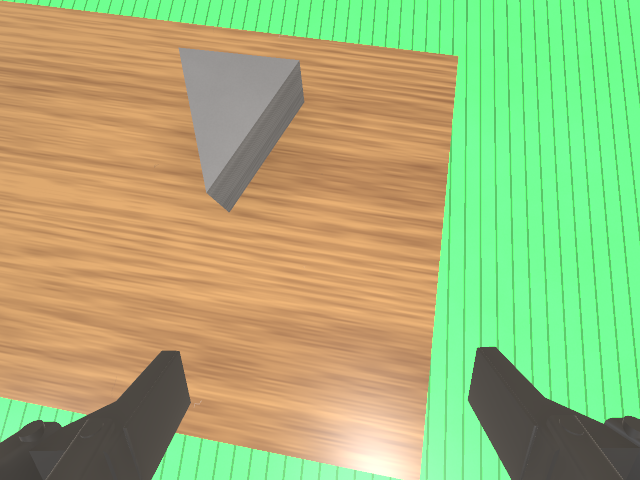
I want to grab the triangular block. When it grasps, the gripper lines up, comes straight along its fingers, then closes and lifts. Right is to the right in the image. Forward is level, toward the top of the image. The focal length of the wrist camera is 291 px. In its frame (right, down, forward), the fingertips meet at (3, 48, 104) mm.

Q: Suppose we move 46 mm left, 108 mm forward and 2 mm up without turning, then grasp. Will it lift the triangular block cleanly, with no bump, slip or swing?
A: No.
